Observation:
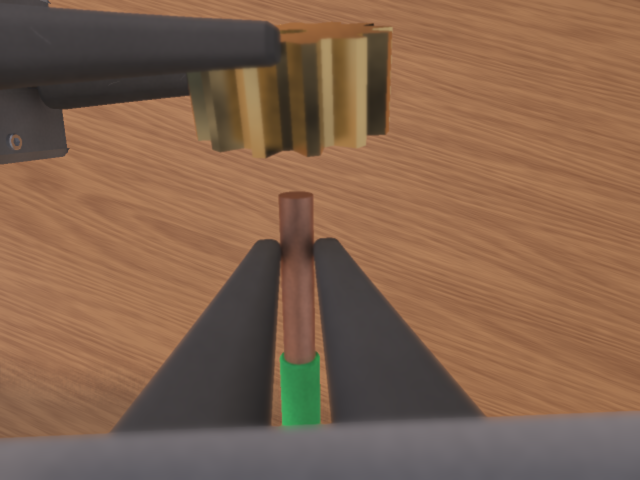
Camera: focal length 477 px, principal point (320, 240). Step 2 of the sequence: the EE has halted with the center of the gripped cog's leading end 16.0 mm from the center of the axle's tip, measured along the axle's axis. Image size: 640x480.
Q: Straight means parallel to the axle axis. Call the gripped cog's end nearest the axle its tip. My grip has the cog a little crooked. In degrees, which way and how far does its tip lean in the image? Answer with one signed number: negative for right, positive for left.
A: -2°
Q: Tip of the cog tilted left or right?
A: Right
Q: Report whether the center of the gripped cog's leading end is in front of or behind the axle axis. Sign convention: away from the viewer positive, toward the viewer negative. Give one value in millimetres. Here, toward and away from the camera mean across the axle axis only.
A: 5
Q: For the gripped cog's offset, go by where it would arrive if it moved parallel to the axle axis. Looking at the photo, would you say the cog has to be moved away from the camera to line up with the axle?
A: No
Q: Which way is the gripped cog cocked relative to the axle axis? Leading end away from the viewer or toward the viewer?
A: Away
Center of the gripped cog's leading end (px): (294, 126)
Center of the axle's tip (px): (295, 194)
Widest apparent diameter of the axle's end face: 35 px
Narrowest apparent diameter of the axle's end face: 8 px
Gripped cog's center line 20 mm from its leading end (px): (288, 38)
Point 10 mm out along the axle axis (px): (294, 153)
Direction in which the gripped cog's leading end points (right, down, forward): [0.04, 0.87, 0.48]
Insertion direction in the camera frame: [0.01, 0.95, 0.31]
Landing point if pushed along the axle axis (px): (295, 190)
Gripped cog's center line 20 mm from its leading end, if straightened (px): (291, 38)
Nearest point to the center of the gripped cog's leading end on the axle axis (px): (294, 128)
